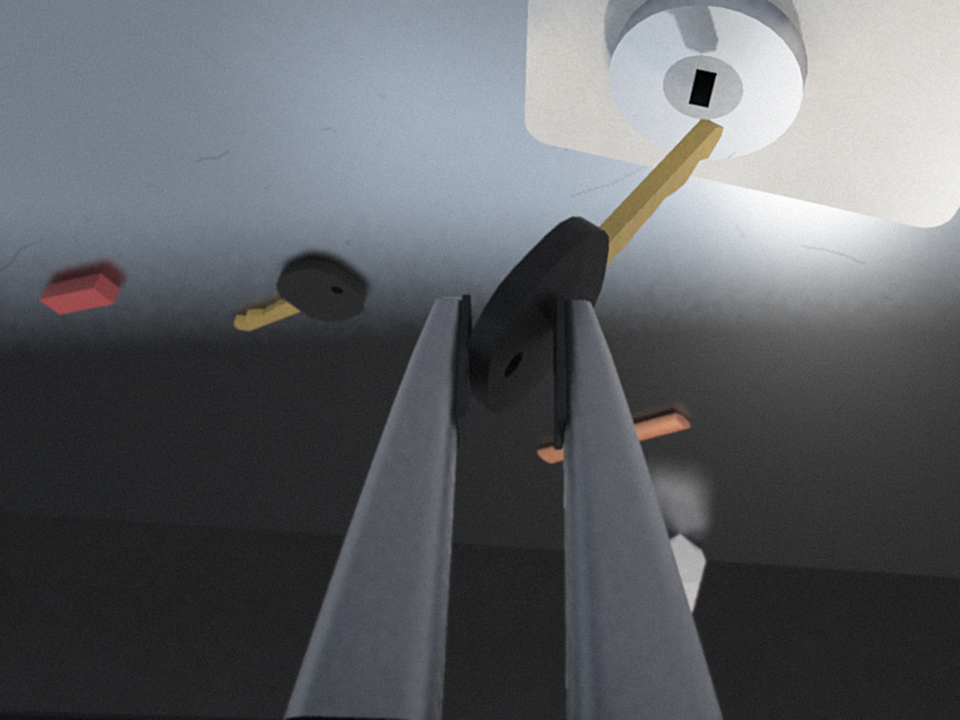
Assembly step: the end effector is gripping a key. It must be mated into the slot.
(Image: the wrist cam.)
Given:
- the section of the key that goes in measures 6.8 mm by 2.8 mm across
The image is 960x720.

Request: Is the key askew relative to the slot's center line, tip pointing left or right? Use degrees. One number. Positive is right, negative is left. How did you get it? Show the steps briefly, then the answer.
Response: Tip at (714, 128)
50 mm back along its center line: (515, 342)
If it were straight, that would be at (643, 397)
The difference has a component of 138.1 px left
At about 7.66 px/mm, that's 138.1 / 7.66 = 18.0 mm
Its rear end leans asin(18.0 / 50) = 21° that way, so its tip points right
Final answer: 21

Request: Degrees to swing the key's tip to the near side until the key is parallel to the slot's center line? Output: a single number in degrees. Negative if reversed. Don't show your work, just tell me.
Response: -1

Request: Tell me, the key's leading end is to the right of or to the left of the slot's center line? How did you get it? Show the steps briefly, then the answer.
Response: Tip at (714, 128), slot at (702, 88)
Gap along the axis ≈ 8.2 mm
Pushed straight in, it lands at (724, 92)
Its miss has a component of 22.2 px right
Scale that way ≈ 6.35 px/mm
Offset = 22.2 / 6.35 = 3.5 mm
Final answer: right
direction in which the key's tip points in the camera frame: [0.63, -0.67, 0.40]
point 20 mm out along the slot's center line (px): (677, 178)
